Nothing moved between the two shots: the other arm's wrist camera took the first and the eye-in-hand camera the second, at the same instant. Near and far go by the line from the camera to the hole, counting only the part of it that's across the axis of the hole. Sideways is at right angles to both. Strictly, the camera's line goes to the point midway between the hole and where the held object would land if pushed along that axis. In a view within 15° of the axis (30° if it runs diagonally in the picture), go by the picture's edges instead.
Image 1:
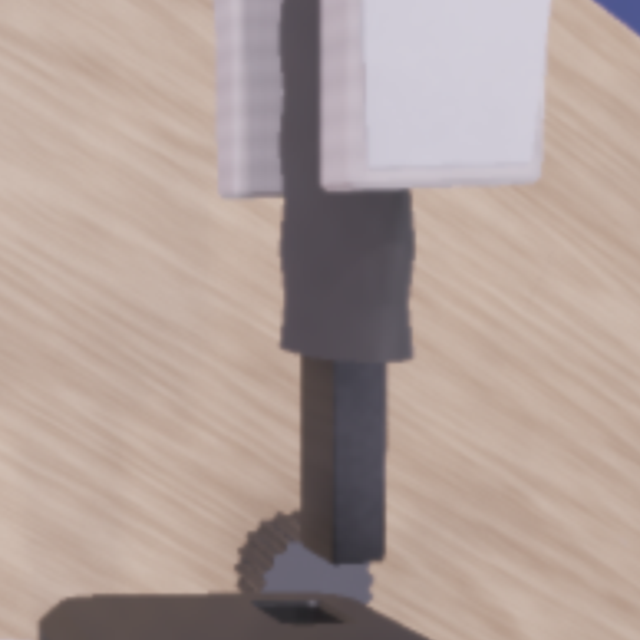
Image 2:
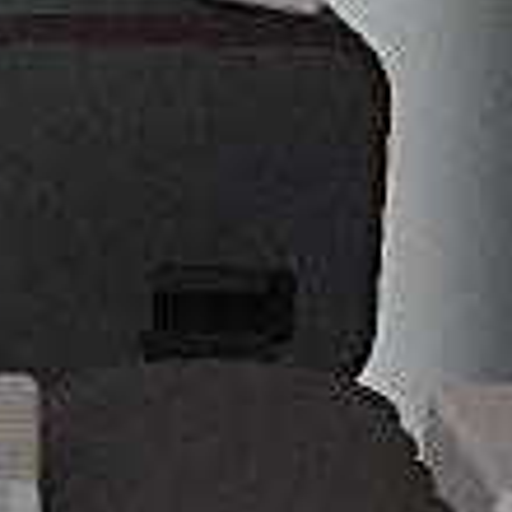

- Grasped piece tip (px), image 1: (341, 553)
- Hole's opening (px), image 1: (302, 611)
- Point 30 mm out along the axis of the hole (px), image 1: (317, 270)
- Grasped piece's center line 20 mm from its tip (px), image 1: (343, 323)
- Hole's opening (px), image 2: (225, 310)
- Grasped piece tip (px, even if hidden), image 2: (200, 360)
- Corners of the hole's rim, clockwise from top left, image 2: (155, 272), (298, 273), (294, 347), (152, 346)
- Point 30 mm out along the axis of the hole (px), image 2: (272, 425)
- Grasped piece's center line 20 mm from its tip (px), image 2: (218, 425)
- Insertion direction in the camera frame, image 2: [-0.05, -0.31, 0.95]
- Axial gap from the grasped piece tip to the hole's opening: 5.6 mm
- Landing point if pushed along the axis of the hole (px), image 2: (193, 340)
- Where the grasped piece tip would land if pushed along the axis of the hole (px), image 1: (338, 616)
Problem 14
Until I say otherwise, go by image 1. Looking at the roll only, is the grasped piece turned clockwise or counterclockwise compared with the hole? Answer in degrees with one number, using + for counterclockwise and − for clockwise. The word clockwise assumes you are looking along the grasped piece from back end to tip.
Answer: 0
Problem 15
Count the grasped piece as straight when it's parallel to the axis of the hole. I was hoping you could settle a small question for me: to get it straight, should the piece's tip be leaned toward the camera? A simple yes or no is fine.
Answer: Yes
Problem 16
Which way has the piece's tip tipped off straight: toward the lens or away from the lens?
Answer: Away from the lens, by 3°.
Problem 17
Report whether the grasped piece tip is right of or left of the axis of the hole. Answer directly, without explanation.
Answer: Right
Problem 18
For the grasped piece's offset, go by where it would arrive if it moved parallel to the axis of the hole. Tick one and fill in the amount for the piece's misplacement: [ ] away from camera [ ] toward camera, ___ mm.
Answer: Toward camera, 1.6 mm
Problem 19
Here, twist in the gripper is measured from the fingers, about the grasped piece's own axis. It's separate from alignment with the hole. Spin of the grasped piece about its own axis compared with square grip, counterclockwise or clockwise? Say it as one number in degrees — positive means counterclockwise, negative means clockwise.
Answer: 0
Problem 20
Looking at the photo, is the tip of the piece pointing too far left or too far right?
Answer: It's pointing too far right.
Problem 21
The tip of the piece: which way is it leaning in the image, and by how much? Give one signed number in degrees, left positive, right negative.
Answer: -2°
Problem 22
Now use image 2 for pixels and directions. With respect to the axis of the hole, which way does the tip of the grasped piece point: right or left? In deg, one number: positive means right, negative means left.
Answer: 1
